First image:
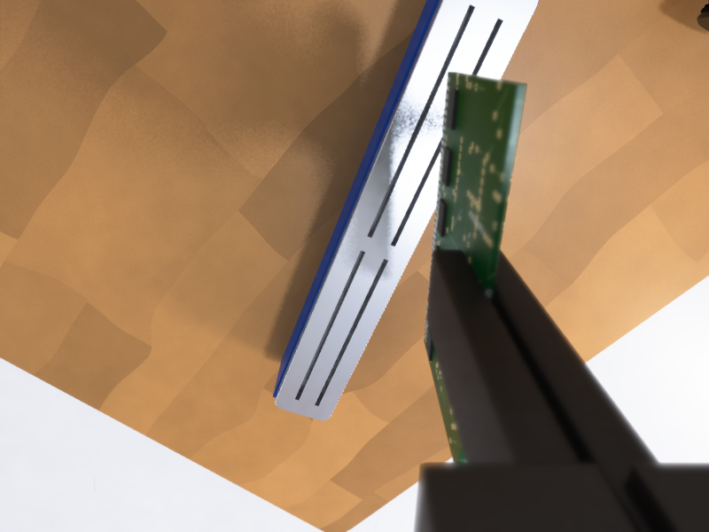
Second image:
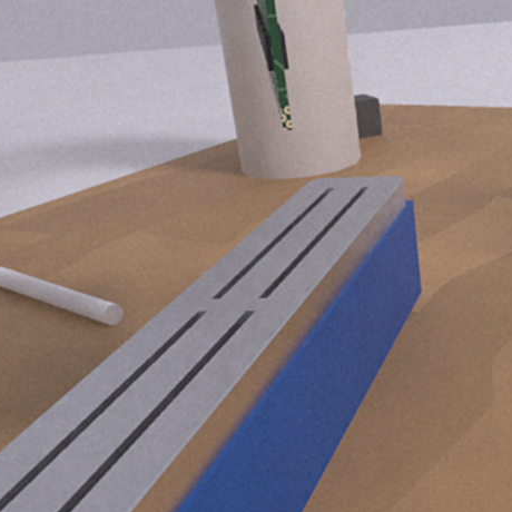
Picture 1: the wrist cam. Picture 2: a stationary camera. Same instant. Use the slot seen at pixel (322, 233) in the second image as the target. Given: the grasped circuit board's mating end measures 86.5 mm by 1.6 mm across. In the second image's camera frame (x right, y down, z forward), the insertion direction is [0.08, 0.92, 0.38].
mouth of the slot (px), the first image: (440, 145)
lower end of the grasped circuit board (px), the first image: (436, 225)
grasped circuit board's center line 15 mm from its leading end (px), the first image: (445, 244)
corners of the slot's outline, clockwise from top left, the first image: (495, 23), (500, 26), (396, 243), (392, 241)
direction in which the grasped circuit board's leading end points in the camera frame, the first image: [0.00, -0.44, 0.90]
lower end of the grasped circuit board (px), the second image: (277, 93)
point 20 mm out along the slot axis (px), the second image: (311, 154)
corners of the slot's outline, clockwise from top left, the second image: (361, 188), (367, 188), (269, 295), (260, 295)
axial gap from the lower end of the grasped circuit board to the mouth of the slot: 37.8 mm
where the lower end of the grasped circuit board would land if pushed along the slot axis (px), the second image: (300, 258)
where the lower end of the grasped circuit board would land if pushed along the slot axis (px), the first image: (419, 190)

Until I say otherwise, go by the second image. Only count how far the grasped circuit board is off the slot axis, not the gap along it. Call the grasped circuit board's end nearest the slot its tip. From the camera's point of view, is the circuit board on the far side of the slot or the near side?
The near side

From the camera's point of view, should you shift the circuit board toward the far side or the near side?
The far side

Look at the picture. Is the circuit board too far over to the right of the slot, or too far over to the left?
left

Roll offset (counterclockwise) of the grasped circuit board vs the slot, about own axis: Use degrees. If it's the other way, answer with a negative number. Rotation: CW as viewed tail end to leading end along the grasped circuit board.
22
